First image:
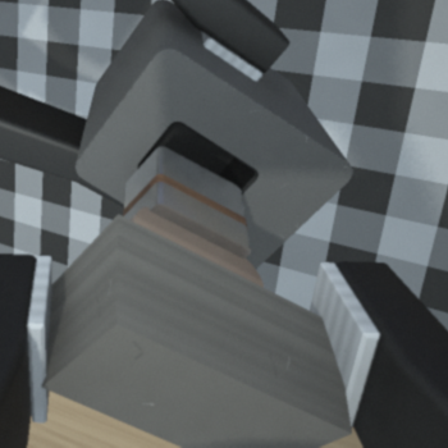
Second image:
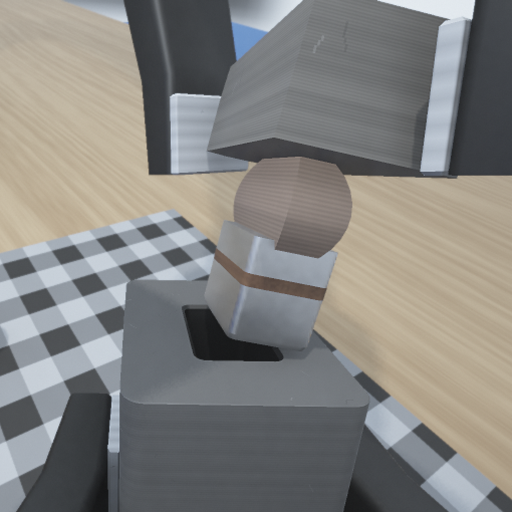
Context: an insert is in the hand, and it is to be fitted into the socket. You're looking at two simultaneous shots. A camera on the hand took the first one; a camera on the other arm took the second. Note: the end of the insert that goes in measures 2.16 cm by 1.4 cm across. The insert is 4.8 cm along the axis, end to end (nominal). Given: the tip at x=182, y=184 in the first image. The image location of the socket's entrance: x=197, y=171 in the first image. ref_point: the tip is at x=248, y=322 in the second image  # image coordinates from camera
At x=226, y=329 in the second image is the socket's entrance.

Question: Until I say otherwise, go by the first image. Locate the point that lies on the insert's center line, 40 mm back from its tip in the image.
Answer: x=189, y=359
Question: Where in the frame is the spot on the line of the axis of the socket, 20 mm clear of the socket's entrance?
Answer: x=206, y=225
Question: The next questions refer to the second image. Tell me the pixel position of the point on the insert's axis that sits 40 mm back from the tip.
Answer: x=311, y=102
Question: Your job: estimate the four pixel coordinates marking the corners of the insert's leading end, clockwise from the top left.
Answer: x=204, y=299, x=263, y=310, x=304, y=352, x=228, y=338
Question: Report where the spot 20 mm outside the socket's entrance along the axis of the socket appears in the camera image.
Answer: x=236, y=229
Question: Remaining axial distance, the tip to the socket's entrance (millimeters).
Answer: 2.2 mm
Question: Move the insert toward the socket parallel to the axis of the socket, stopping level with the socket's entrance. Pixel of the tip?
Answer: x=247, y=332
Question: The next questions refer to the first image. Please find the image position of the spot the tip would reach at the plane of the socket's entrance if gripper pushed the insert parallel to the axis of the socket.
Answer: x=181, y=179
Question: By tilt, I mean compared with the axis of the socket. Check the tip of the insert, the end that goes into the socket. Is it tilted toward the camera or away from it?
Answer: Toward the camera
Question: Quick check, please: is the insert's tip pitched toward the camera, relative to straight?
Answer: Yes
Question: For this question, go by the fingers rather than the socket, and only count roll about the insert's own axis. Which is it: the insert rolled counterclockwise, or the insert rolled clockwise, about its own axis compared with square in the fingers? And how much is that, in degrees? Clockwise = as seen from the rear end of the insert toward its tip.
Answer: clockwise, 29°
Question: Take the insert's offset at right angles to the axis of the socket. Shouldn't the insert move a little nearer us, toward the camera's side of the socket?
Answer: Yes
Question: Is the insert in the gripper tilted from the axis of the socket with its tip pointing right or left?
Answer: right
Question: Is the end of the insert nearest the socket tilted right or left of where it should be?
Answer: right
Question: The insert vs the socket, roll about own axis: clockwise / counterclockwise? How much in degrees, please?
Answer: counterclockwise, 1°
